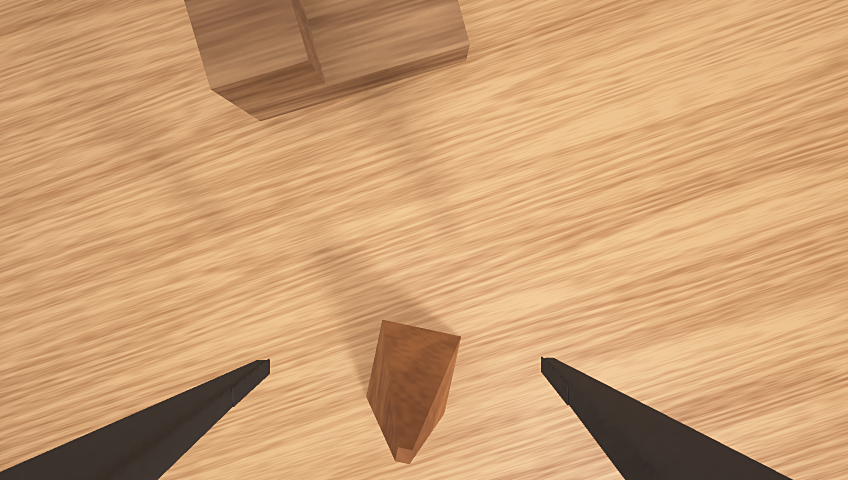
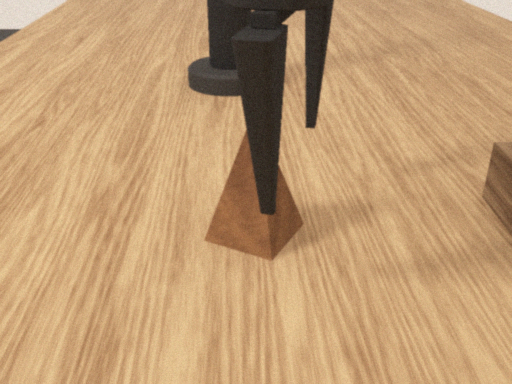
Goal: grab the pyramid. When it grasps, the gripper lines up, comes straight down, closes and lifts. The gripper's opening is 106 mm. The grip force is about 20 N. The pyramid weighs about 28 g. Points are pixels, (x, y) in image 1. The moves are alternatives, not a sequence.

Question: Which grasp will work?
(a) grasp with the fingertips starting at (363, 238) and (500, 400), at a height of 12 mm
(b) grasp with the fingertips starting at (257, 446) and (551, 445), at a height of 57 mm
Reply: (b)

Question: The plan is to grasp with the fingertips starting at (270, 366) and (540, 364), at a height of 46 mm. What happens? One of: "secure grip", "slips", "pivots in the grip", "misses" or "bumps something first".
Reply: misses

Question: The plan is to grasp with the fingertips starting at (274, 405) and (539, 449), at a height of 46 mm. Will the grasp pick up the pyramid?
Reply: Yes.
